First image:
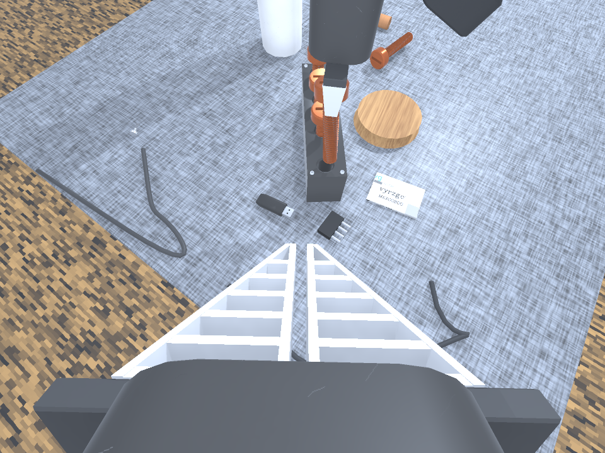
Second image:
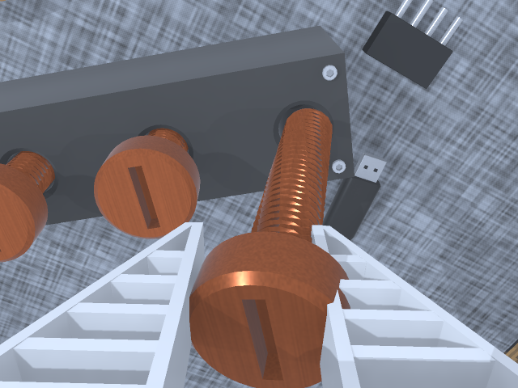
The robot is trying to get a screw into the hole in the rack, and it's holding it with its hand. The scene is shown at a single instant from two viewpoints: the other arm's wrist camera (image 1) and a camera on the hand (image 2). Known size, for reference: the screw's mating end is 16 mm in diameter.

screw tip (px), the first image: (330,159)
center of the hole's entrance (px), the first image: (325,164)
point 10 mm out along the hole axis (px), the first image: (326,159)
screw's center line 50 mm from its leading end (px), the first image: (330,119)
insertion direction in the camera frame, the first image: [-0.01, 0.38, 0.92]
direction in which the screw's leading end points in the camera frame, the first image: [0.07, 0.56, 0.82]
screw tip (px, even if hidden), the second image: (308,129)
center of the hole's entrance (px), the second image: (303,130)
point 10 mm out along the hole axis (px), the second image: (306,140)
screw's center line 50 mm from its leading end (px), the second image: (289,219)
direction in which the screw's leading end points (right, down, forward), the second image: [0.18, -0.54, 0.82]
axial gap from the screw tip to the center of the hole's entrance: 12 mm
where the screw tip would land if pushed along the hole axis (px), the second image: (304,118)
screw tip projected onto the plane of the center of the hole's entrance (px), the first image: (329,165)
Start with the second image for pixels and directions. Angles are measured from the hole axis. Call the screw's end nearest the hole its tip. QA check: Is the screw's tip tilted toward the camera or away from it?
The tip is tilted 1.8° toward the camera.
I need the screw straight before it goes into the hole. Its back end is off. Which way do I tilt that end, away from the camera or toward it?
Toward the camera.
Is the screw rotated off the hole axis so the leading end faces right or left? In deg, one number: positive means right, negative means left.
12.4
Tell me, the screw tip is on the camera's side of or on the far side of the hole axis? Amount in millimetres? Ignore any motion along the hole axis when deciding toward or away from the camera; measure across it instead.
camera's side, 4 mm
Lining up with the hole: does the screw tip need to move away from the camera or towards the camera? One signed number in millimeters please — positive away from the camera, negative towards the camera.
4
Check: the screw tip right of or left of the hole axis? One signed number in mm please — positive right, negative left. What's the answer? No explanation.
2
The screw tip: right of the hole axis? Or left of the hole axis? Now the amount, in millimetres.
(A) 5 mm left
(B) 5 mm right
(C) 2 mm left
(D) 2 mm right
D
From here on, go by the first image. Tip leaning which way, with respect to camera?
Toward the camera.
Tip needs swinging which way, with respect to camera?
Away from the camera.
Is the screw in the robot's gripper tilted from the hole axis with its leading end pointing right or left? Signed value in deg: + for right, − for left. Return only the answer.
6.0
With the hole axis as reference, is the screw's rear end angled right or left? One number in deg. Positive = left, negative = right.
6.0
